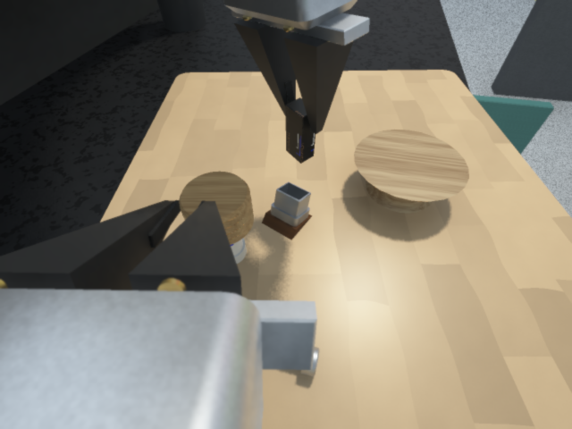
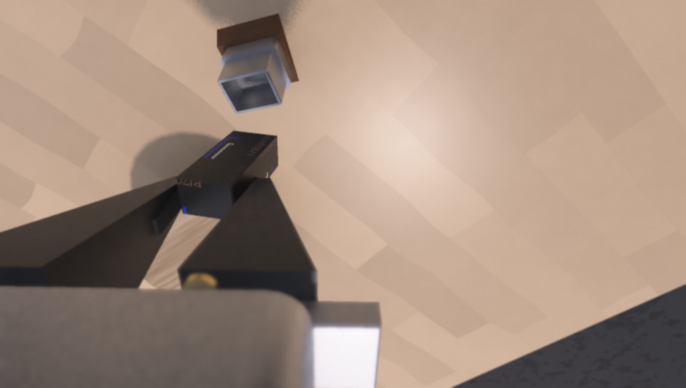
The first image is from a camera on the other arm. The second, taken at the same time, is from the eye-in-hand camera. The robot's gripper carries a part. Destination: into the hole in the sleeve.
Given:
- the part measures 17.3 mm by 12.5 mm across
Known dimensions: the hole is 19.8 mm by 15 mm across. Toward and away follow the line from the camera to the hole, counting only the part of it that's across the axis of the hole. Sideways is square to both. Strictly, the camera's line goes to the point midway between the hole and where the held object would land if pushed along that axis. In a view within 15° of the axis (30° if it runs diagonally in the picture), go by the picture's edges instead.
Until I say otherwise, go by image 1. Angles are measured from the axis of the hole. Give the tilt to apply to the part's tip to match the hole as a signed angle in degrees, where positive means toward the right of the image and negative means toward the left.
-6°
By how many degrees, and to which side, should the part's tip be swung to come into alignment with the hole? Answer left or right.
6 degrees, left
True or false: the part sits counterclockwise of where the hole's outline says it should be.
False.
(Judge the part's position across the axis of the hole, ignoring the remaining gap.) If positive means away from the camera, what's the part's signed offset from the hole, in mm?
+8.8 mm
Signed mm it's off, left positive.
0.9 mm
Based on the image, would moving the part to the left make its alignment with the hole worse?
Yes
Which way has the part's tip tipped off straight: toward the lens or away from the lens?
Away from the lens, by 20°.
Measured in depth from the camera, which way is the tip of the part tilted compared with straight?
Away from the camera
